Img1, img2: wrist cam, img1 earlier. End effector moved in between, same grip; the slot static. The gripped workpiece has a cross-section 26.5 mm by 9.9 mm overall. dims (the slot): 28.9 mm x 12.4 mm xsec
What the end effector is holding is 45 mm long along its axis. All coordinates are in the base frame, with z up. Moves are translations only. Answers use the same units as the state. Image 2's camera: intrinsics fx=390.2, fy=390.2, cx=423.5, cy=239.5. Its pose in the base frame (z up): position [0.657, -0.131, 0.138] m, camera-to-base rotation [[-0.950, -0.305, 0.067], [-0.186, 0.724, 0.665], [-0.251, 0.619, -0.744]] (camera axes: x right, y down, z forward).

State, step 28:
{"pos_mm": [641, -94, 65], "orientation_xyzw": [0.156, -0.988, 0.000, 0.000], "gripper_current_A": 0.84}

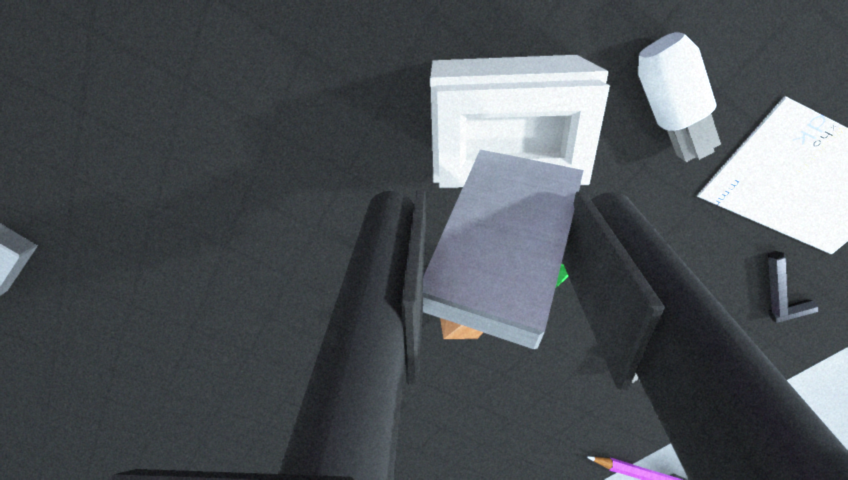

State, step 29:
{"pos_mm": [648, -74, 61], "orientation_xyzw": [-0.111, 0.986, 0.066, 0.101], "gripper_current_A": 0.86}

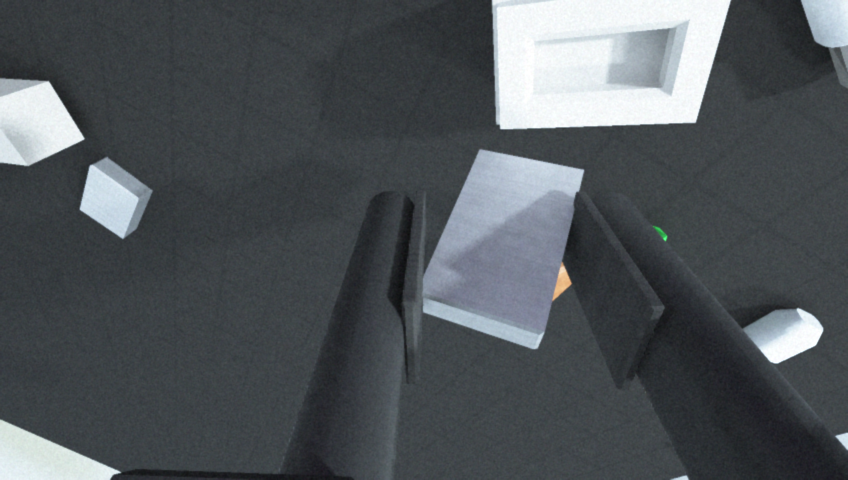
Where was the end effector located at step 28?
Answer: [641, -94, 65]

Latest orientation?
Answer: [-0.111, 0.986, 0.066, 0.101]

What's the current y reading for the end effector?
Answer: -74

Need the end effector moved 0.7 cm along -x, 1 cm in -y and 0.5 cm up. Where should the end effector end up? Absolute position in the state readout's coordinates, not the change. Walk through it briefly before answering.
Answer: Now at [648, -74, 61]
Move by [-7, -10, 5]
x: 648 - 7 = 641
y: -74 - 10 = -84
z: 61 + 5 = 66
Answer: [641, -84, 66]
